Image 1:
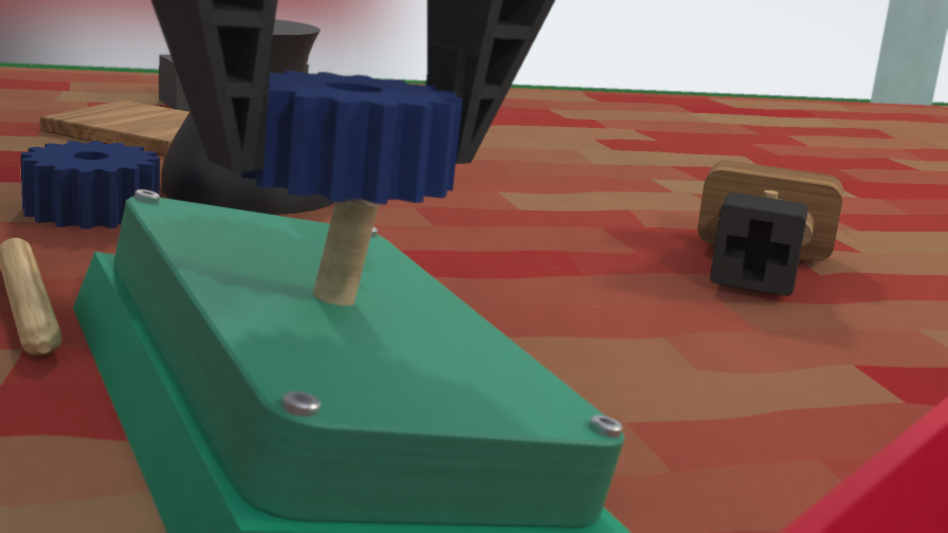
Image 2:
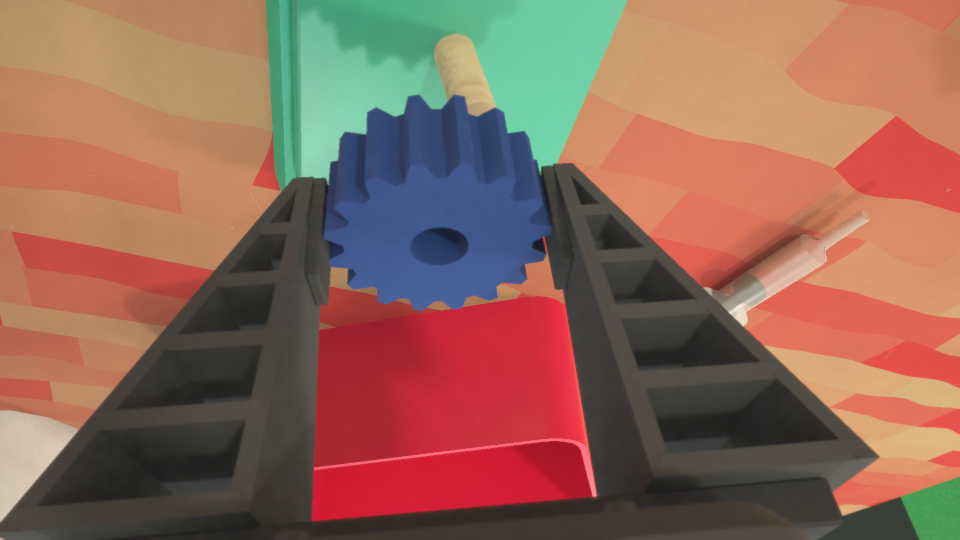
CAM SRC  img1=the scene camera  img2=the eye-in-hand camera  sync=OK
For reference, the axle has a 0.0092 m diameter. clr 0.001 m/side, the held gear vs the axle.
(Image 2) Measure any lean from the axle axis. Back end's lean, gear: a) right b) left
b

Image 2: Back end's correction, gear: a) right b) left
a

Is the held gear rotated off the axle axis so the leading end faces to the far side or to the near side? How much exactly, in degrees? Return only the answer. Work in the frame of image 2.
Far side, 5°

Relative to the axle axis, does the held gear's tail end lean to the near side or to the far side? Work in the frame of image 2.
Near side

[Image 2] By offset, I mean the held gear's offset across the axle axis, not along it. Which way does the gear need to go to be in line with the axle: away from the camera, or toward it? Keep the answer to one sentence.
It needs to go toward the camera.

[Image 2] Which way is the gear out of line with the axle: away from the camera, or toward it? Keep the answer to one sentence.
It is out of line away from the camera.

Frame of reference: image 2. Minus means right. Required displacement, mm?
-11.7 mm

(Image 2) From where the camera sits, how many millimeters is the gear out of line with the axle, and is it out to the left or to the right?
11.7 mm, to the left
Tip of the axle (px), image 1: (358, 199)
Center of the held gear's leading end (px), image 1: (346, 178)
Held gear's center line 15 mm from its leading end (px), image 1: (352, 104)
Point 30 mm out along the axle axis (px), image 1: (392, 61)
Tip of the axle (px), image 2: (476, 119)
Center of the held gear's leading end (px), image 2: (435, 179)
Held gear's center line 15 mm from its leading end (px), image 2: (438, 233)
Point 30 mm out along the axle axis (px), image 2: (515, 234)
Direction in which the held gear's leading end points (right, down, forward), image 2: [-0.09, -0.79, 0.61]
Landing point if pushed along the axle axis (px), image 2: (429, 158)
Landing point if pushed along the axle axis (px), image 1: (339, 207)

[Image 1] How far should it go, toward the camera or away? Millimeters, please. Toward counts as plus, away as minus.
-13.2 mm

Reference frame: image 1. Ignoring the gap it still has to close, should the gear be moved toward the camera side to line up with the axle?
No
